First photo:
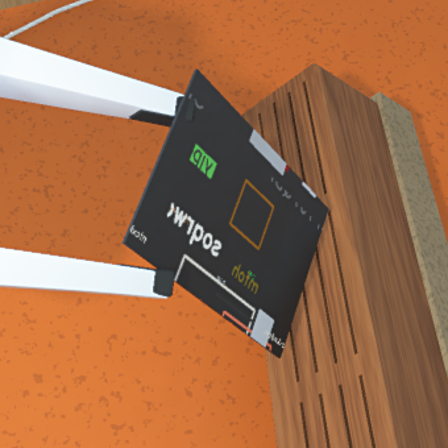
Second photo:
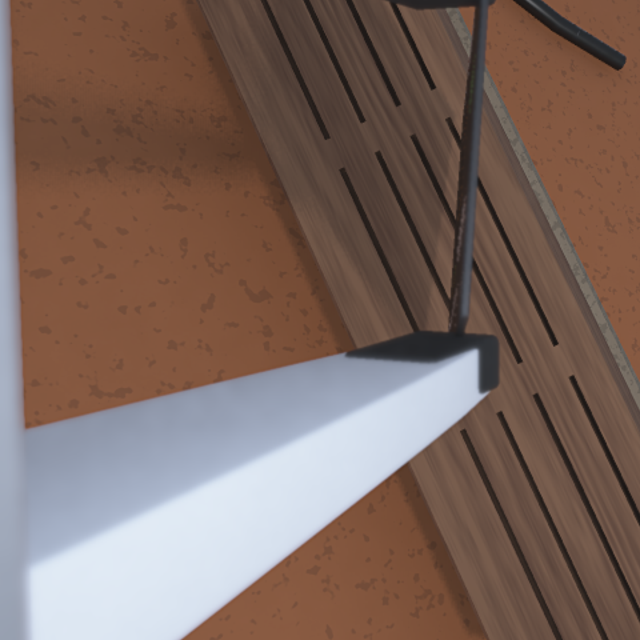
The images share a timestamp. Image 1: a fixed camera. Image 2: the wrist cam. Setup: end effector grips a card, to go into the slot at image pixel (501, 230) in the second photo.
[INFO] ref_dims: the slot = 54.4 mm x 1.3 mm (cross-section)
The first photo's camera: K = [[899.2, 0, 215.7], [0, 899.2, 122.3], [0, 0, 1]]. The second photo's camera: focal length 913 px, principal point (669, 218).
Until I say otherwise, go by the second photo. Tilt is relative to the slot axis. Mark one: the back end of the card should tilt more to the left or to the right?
left
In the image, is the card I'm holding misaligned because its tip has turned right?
No
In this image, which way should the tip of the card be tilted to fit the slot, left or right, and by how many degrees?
Right, 13 degrees
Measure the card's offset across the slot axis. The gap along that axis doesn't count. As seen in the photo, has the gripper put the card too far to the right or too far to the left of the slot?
It has put it too far to the left.
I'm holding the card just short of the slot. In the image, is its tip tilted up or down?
Down
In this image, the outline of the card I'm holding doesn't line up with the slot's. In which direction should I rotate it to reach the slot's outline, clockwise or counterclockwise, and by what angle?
Counterclockwise, 28°.
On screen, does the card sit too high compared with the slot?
No
